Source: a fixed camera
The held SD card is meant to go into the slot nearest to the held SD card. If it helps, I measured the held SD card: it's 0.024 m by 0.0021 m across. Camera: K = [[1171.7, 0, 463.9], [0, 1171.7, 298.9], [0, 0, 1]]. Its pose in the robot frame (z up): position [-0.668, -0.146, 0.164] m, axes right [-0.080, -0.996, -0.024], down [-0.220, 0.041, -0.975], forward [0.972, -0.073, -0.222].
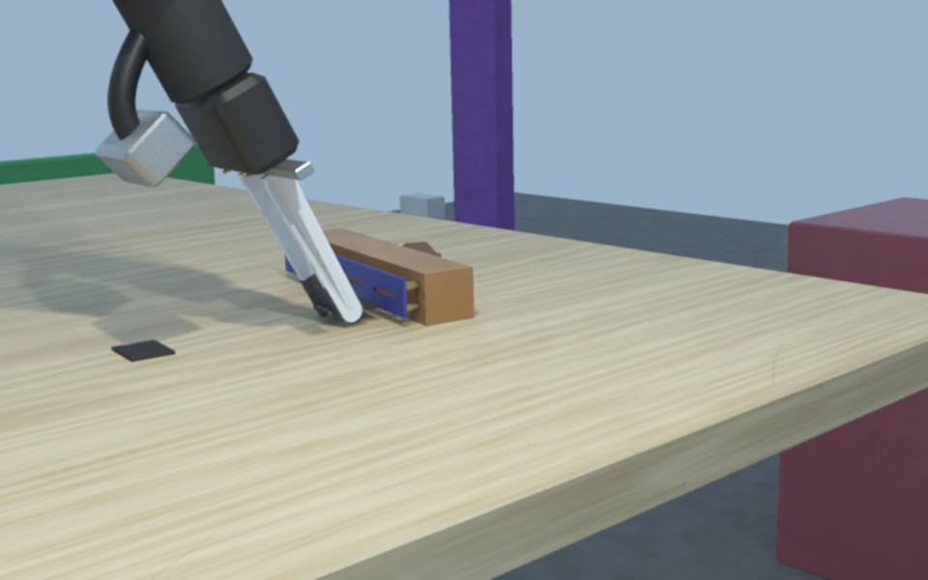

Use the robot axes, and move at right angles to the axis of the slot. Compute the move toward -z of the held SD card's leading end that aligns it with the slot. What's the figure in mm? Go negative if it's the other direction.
-7.9

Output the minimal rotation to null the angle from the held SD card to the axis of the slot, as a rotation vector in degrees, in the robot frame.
[1, 0, 2]

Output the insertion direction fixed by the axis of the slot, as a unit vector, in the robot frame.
[0.45, -0.89, 0.00]

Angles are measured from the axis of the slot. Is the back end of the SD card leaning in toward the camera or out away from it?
away

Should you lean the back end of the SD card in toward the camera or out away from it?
toward

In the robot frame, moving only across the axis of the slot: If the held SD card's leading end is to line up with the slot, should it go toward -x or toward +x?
-x

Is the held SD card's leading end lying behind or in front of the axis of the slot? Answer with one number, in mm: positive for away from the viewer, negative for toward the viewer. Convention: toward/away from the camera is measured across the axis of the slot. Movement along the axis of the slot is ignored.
+13.2

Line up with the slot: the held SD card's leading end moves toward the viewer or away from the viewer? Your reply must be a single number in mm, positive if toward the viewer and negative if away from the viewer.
+13.2

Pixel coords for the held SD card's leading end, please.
[371, 302]

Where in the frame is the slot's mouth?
[382, 292]

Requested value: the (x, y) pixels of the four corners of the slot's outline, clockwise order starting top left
[373, 286], [392, 293], [393, 298], [373, 291]

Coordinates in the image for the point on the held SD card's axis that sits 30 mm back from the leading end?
[323, 309]

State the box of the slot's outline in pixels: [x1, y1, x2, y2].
[373, 286, 393, 298]

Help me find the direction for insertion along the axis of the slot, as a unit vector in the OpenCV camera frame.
[0.86, -0.13, 0.50]

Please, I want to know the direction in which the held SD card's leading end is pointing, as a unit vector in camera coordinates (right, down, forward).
[0.88, -0.14, 0.46]

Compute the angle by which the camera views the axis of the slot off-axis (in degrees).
63.9°

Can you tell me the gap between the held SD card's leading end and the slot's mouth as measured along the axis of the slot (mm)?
2.3 mm

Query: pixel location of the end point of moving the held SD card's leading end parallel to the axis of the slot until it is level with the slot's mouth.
[374, 302]
